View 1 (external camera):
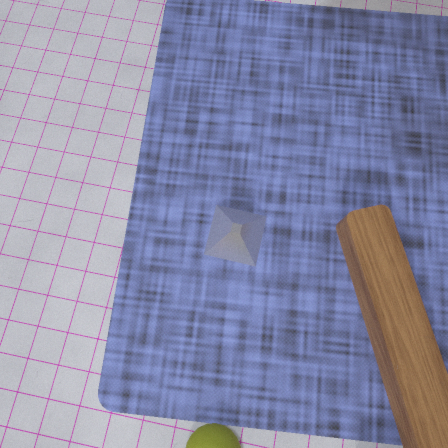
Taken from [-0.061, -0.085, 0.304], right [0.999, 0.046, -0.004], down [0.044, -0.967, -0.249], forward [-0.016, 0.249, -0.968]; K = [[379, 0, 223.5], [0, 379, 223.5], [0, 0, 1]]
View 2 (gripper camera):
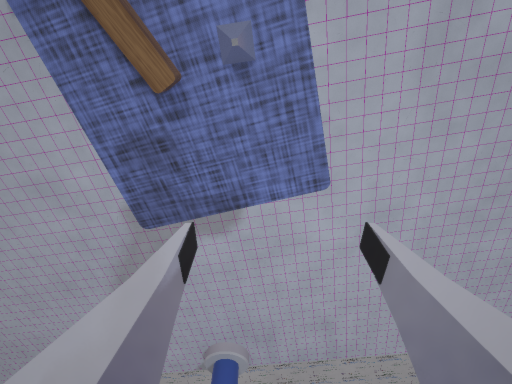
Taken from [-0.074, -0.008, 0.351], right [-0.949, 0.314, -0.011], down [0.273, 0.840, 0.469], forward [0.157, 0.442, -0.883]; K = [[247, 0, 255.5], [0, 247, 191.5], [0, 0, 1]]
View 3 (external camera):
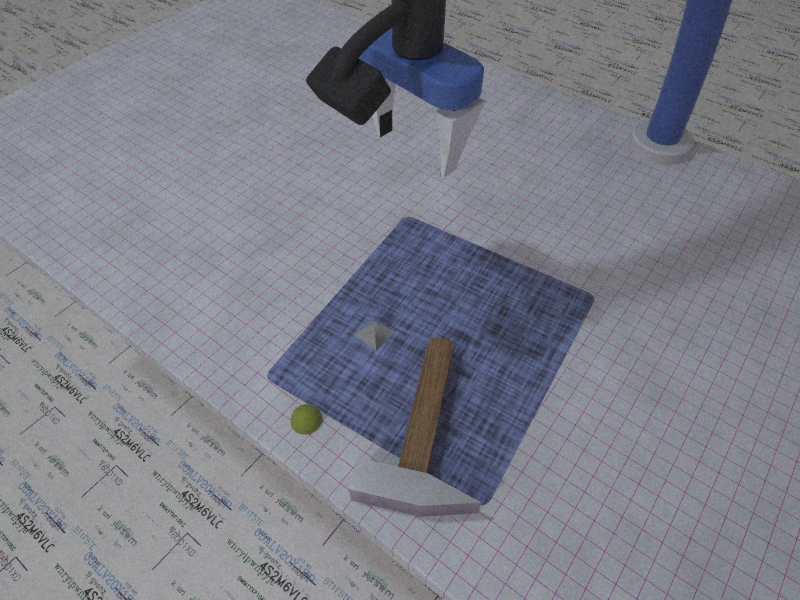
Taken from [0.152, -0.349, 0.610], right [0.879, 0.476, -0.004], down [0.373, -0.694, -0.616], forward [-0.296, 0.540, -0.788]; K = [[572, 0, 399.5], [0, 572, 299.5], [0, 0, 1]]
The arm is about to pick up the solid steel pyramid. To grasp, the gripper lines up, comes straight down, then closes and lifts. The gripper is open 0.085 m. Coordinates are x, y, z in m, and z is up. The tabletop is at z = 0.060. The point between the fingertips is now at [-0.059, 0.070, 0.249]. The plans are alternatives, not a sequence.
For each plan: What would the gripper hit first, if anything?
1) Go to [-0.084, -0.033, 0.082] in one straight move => Nothing
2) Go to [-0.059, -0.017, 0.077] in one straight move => Nothing
